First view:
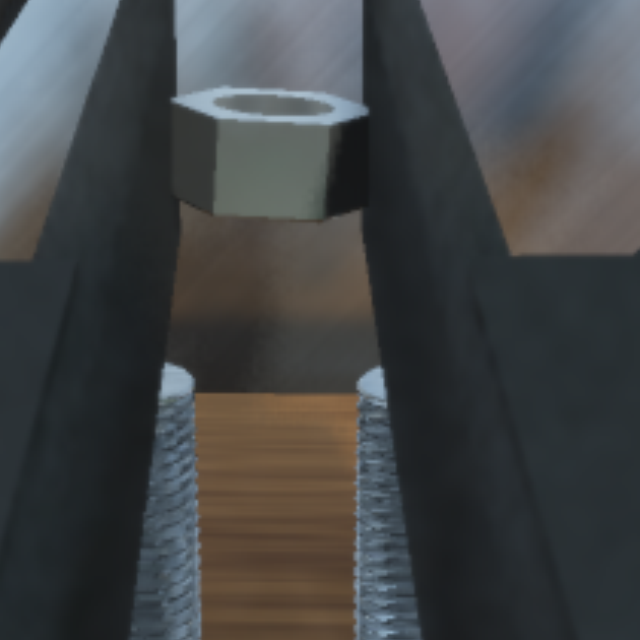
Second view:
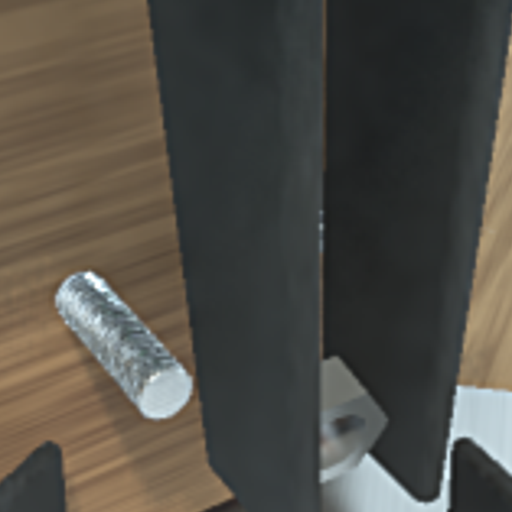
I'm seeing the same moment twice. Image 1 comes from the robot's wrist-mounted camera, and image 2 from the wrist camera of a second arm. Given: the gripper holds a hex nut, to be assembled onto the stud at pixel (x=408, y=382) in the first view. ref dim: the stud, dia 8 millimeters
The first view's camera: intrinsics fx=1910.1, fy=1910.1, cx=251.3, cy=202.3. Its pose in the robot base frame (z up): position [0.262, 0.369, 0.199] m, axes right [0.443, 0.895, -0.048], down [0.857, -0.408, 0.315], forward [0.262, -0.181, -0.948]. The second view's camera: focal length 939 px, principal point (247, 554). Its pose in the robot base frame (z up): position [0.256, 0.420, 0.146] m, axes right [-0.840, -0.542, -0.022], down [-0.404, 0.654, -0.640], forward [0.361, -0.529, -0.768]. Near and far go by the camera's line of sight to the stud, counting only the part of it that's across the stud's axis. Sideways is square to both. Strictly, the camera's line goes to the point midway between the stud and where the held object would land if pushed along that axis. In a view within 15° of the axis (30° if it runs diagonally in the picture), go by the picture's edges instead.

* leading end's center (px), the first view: (268, 200)
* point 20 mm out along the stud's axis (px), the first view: (412, 127)
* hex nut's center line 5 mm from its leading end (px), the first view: (272, 130)
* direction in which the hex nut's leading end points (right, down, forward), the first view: [-0.06, 0.97, 0.22]
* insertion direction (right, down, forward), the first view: [0.01, 0.95, 0.31]
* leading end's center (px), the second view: (304, 404)
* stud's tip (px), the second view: (166, 395)
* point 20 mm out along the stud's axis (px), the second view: (248, 490)
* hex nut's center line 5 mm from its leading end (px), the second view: (326, 433)
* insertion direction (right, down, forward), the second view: [-0.52, -0.65, 0.55]
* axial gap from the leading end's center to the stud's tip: 16 mm
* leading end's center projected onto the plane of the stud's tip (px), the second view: (233, 333)
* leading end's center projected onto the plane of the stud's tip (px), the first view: (270, 411)

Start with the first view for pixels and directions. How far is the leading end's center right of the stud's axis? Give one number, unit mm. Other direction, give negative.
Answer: -10

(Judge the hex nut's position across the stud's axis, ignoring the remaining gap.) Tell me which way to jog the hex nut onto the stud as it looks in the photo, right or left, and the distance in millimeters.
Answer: Right, 10 millimeters

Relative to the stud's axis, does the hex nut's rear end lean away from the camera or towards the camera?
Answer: away

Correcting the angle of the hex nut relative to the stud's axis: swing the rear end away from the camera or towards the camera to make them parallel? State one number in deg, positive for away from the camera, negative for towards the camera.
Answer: -6

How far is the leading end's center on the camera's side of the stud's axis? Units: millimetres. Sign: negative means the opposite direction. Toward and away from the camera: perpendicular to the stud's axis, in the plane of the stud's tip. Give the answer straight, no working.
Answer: 5

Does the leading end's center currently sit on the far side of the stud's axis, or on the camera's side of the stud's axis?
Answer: camera's side

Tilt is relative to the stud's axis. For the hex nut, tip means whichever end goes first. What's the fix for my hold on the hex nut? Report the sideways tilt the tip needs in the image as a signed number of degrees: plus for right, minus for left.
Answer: 4°

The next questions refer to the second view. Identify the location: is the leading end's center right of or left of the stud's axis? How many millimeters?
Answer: 12 mm right
